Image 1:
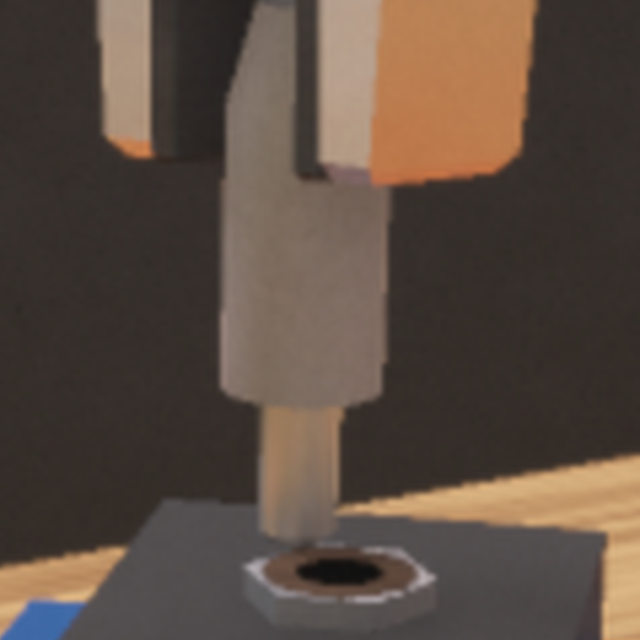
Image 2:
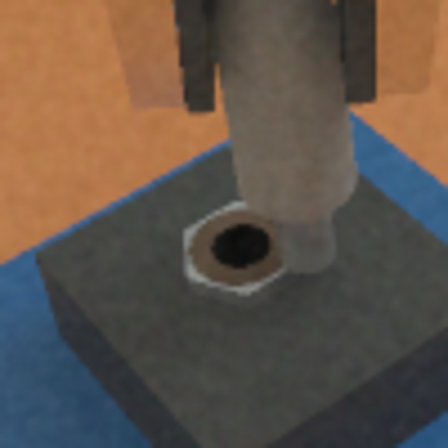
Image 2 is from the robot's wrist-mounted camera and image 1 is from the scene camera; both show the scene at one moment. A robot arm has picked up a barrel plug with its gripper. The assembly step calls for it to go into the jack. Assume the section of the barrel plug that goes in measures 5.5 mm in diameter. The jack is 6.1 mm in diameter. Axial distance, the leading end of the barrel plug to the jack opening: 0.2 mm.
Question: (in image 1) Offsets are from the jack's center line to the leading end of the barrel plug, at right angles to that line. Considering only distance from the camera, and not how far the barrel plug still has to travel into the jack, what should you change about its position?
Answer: Move it closer to the camera

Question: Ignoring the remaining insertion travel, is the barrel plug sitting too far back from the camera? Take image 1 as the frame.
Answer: Yes.
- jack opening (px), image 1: [339, 572]
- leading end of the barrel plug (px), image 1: [296, 539]
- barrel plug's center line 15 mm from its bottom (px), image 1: [302, 329]
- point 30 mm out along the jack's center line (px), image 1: [350, 129]
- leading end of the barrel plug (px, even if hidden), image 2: [309, 258]
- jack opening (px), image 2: [241, 246]
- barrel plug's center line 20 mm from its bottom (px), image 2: [287, 108]
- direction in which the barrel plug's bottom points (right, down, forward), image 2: [0.12, 0.81, 0.58]
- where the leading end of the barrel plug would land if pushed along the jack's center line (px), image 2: [309, 259]
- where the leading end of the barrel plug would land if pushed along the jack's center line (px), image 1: [296, 541]
